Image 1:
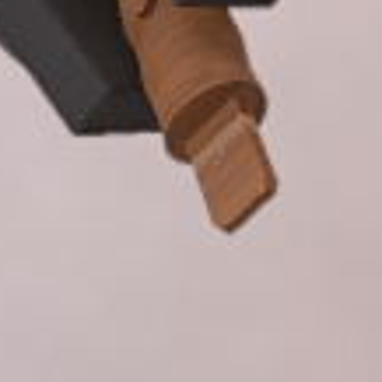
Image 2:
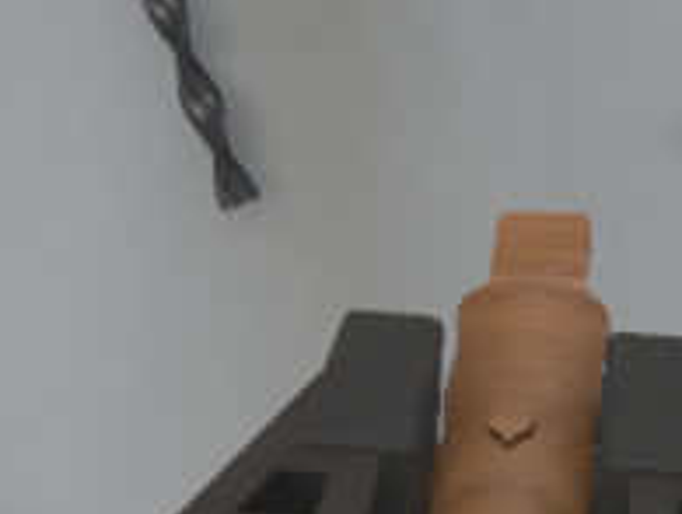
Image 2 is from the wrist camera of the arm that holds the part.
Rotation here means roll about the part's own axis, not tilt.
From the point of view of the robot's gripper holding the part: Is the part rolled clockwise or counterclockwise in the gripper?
counterclockwise
